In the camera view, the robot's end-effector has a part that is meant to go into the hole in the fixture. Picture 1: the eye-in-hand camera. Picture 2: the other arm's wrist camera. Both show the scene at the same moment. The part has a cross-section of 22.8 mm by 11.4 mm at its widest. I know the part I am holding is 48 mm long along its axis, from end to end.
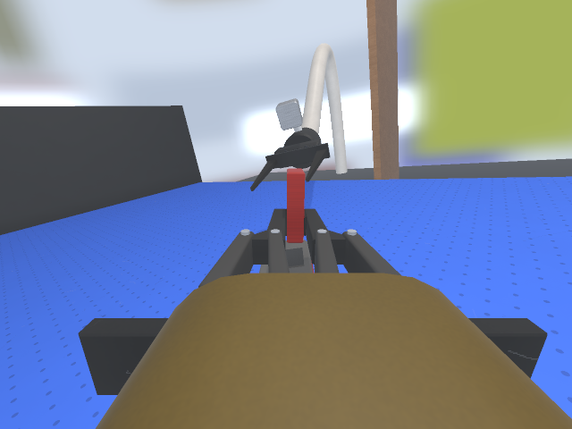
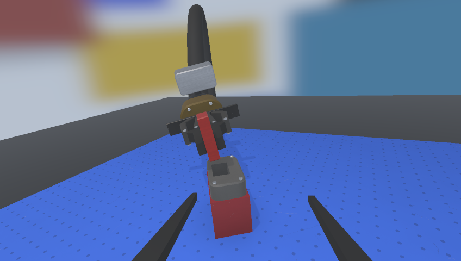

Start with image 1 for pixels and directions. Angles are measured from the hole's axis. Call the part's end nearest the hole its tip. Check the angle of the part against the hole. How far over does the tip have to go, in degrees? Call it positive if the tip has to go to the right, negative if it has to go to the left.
+9°

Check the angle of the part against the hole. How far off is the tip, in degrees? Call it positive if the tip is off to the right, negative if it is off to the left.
-9°

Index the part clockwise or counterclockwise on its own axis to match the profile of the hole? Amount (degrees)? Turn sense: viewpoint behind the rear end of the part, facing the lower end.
clockwise, 1 degree

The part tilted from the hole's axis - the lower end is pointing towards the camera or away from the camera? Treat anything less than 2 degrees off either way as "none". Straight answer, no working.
none

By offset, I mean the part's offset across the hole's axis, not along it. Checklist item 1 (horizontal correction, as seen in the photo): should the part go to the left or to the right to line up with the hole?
Left

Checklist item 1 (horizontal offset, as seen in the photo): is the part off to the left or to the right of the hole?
Right
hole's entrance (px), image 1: (291, 257)
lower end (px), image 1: (294, 237)
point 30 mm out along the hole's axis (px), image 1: (285, 220)
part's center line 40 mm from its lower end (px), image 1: (295, 182)
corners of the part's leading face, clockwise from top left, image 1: (288, 231), (300, 231), (302, 242), (288, 242)
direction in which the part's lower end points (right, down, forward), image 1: [0.00, 0.96, 0.29]
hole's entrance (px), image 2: (220, 169)
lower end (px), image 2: (214, 156)
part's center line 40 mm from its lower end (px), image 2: (204, 122)
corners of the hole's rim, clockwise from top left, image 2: (211, 164), (226, 162), (230, 173), (213, 176)
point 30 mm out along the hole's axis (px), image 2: (217, 144)
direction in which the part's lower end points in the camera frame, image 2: [0.24, 0.91, 0.33]
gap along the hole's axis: 16.1 mm
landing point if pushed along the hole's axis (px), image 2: (215, 169)
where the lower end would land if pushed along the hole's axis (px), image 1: (297, 256)

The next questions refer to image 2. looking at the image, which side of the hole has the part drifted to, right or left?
left
